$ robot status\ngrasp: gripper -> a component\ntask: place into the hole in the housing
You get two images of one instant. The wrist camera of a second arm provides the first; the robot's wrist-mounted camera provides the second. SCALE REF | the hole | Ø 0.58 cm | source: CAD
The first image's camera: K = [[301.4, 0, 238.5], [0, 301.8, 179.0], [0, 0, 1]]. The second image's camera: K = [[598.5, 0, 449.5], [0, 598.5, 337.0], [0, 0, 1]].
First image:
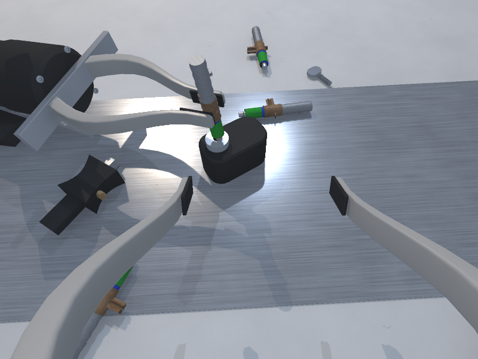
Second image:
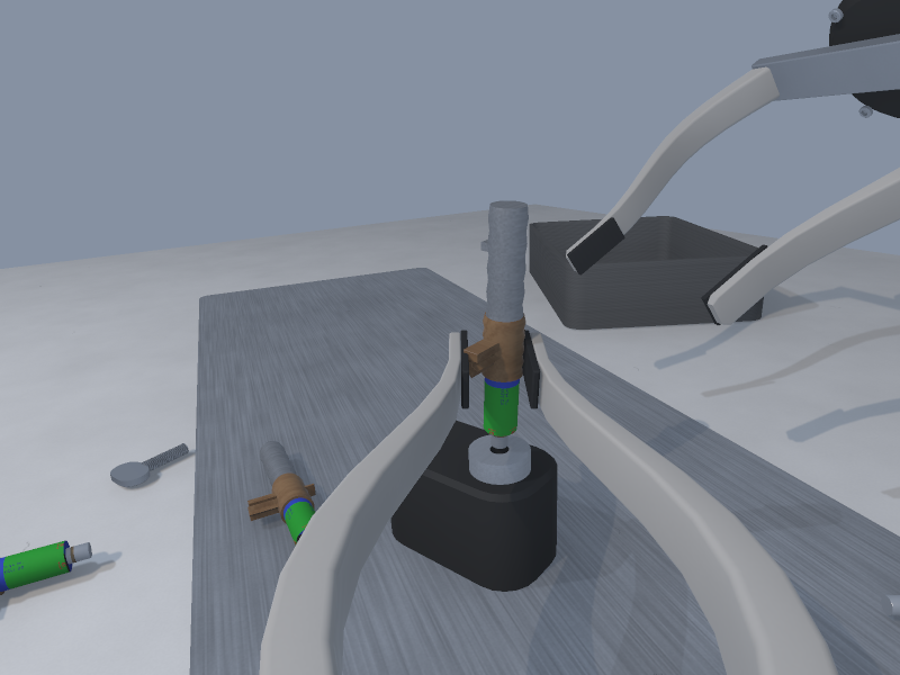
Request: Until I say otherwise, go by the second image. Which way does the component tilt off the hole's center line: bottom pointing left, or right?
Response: left
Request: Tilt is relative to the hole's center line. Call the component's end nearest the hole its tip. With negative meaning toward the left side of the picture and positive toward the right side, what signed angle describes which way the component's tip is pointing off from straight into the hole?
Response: -3°
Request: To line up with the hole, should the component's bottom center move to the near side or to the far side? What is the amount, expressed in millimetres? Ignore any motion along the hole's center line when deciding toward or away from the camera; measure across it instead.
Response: 2.2 mm to the near side
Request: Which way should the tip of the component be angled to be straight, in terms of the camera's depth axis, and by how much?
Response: Toward the camera, 5°
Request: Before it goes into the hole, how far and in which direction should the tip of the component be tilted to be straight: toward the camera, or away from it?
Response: 5° toward the camera
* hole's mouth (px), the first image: (216, 138)
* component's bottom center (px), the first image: (219, 138)
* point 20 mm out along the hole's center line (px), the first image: (214, 120)
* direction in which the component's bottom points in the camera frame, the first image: [0.13, 0.52, 0.85]
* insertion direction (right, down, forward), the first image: [0.02, 0.53, 0.85]
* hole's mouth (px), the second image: (499, 449)
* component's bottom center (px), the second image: (499, 444)
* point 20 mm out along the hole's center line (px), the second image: (498, 387)
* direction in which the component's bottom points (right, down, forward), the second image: [0.00, 0.91, 0.42]
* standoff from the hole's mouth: 0.4 mm
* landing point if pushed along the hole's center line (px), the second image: (499, 445)
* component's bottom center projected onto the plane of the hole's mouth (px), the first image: (219, 139)
